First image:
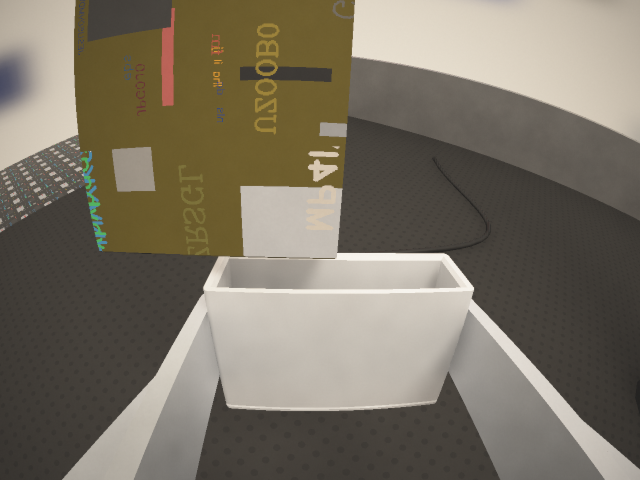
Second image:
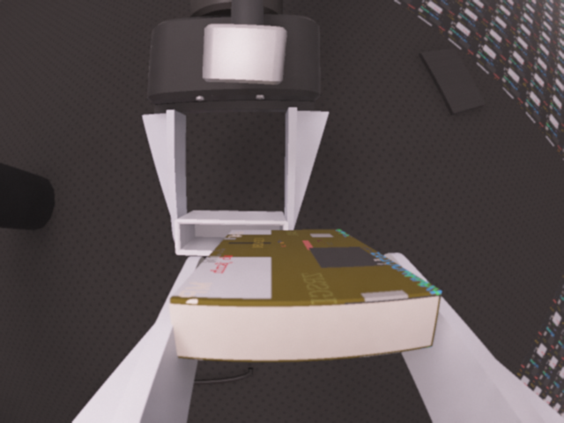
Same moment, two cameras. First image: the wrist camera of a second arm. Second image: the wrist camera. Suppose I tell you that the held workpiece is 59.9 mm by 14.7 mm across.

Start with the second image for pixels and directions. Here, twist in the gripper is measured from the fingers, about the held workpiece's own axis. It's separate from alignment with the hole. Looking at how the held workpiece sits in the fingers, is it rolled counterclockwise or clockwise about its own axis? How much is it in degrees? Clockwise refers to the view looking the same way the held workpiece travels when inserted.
0.0°

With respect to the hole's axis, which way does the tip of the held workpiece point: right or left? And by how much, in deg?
Right, 1.1°

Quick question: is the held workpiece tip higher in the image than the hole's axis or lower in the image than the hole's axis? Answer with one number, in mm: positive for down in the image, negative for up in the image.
1.1

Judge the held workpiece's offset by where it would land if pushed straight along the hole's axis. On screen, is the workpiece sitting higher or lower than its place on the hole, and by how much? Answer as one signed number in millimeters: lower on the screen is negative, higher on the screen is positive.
-1.1 mm

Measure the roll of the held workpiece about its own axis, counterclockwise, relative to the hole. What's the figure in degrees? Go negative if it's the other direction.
1.1

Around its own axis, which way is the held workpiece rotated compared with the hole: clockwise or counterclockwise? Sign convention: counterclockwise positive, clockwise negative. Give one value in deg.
1.1

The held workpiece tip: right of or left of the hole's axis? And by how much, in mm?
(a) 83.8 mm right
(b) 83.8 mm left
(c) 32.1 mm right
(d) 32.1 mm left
c

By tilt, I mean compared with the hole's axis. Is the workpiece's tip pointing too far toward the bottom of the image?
Yes

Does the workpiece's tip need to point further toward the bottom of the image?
No
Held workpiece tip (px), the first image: (214, 242)
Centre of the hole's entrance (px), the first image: (341, 271)
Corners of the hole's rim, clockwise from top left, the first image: (228, 255), (441, 257), (462, 285), (215, 285)
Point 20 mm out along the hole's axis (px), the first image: (345, 195)
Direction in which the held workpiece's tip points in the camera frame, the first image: [-0.05, 0.90, 0.44]
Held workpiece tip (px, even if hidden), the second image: (286, 242)
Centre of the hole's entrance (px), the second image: (230, 238)
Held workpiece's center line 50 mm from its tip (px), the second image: (293, 265)
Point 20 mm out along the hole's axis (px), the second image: (225, 246)
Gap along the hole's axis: 7.2 mm
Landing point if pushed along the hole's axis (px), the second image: (285, 240)
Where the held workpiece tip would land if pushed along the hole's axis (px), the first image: (217, 268)

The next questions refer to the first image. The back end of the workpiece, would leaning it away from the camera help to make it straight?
Yes

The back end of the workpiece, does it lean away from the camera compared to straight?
No
